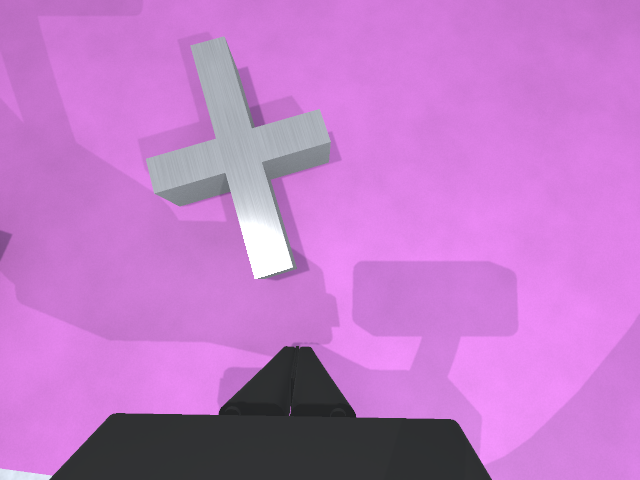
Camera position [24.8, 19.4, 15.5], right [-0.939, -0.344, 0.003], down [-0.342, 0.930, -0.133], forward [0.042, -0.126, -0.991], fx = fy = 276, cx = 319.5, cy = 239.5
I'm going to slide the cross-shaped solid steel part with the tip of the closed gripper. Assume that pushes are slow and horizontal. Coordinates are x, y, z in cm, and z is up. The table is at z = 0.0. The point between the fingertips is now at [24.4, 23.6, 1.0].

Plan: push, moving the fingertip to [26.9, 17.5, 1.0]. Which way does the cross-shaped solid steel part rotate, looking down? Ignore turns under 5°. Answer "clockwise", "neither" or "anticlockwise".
anticlockwise
